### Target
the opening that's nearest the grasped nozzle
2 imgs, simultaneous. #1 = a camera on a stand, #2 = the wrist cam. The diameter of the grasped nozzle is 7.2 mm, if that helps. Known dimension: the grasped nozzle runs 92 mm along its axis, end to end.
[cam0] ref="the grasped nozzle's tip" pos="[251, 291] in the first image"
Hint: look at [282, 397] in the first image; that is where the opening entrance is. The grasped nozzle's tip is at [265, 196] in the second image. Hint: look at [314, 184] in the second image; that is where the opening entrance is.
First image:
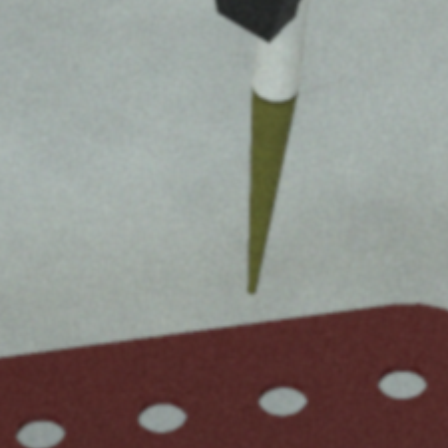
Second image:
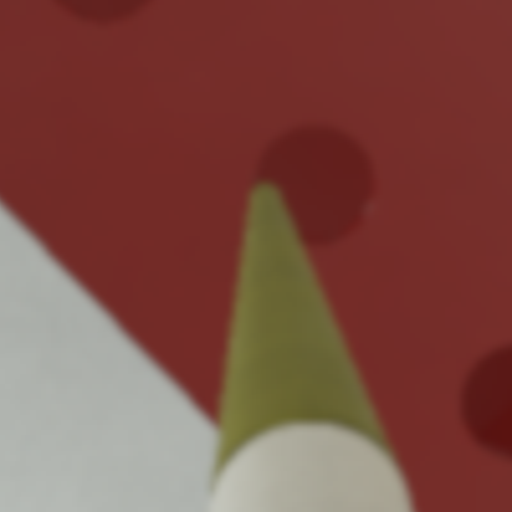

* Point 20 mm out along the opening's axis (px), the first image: [280, 309]
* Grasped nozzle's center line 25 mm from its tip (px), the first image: [265, 176]
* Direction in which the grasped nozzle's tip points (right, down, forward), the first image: [-0.11, 0.77, 0.63]
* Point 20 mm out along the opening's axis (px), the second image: [316, 242]
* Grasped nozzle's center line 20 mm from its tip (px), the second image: [280, 310]
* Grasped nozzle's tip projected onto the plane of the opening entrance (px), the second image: [270, 132]
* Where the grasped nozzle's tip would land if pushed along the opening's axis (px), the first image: [255, 400]

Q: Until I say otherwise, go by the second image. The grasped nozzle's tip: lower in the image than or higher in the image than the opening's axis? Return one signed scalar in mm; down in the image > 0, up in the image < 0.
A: -3.4

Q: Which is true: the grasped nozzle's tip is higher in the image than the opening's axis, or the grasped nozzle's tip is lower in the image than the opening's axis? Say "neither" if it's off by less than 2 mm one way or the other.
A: Higher

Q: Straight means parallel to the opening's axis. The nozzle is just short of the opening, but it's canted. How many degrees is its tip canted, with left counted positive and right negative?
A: +3°

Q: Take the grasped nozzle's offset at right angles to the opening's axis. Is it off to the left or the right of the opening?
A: left

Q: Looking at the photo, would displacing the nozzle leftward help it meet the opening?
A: No

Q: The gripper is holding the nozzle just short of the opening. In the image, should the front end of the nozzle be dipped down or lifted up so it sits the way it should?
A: down

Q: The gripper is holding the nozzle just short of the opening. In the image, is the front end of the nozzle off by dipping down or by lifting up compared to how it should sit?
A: up
